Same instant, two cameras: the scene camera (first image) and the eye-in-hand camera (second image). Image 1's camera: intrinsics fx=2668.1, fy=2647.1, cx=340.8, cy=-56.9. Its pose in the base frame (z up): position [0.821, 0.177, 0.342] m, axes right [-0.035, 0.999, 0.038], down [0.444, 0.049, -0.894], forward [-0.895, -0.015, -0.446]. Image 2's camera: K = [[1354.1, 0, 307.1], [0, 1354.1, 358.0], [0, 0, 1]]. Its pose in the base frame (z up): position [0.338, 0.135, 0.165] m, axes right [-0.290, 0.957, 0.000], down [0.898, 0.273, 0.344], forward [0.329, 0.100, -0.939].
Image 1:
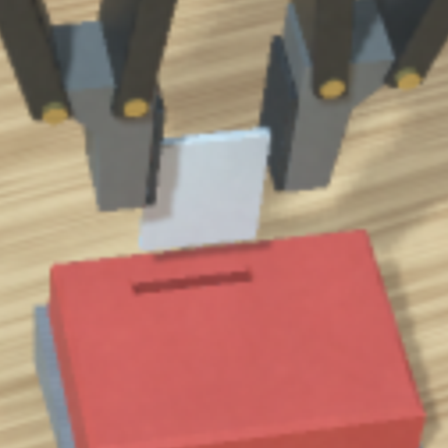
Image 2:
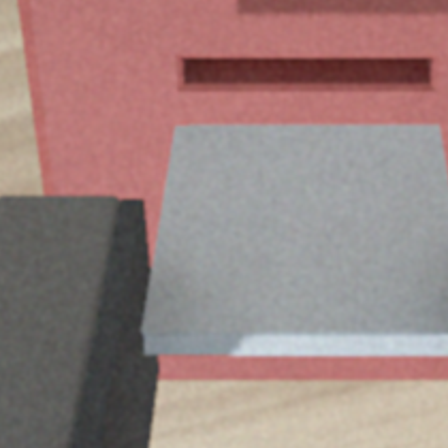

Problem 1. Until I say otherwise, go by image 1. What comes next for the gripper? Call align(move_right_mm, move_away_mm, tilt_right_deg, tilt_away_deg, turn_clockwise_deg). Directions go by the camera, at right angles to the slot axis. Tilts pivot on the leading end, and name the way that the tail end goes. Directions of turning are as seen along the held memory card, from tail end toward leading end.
align(0.0, 0.0, 0, 0, 0)
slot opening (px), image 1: (192, 280)
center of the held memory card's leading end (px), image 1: (197, 241)
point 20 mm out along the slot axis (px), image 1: (200, 218)
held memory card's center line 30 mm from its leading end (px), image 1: (209, 143)
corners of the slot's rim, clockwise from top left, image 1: (132, 281), (249, 268), (252, 279), (135, 292)
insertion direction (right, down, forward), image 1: [-0.11, 0.72, 0.68]
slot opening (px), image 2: (307, 73)
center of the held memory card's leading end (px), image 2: (307, 134)
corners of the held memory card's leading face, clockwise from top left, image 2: (175, 124), (439, 124), (438, 144), (176, 144)
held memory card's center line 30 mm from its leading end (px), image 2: (307, 328)
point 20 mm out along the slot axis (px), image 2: (307, 174)
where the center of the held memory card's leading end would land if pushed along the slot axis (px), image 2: (307, 73)
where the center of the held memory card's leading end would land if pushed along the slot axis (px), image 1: (192, 280)
